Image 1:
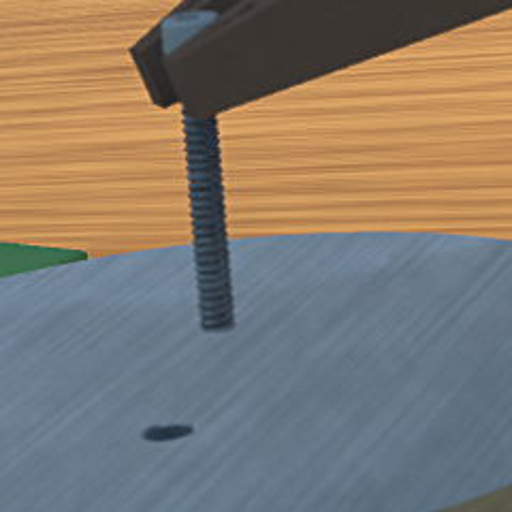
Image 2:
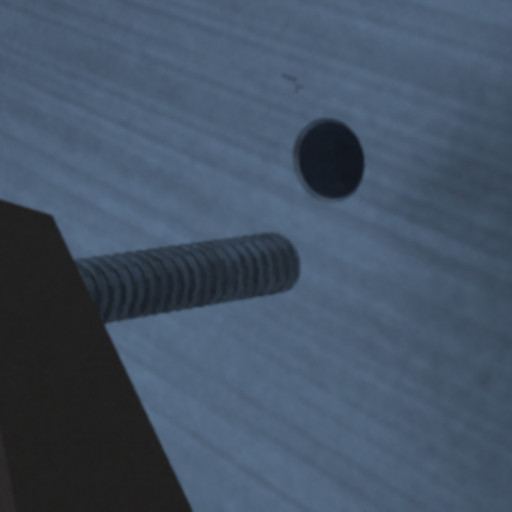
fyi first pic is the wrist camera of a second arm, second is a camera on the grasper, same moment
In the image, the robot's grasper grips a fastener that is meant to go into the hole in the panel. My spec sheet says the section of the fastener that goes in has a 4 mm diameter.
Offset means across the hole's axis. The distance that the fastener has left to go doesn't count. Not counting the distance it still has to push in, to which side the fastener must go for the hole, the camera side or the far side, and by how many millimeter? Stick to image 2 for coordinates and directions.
To the far side, 2 mm.
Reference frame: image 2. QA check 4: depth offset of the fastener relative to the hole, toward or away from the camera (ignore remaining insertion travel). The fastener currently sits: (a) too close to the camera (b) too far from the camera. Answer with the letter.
a
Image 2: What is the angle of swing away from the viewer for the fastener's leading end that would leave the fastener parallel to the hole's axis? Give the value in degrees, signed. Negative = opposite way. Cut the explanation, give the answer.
1
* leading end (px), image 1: [217, 328]
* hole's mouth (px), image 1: [168, 431]
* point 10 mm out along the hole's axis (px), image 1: [155, 343]
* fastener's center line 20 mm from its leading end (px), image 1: [202, 144]
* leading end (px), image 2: [278, 261]
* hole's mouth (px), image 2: [327, 160]
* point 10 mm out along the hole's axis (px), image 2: [237, 161]
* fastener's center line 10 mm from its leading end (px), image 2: [174, 278]
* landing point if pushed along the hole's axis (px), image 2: [369, 254]
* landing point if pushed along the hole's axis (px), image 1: [229, 415]
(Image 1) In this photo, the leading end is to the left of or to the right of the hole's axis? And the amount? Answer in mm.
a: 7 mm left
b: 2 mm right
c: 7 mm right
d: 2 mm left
c
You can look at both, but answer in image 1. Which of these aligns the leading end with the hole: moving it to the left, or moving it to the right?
left
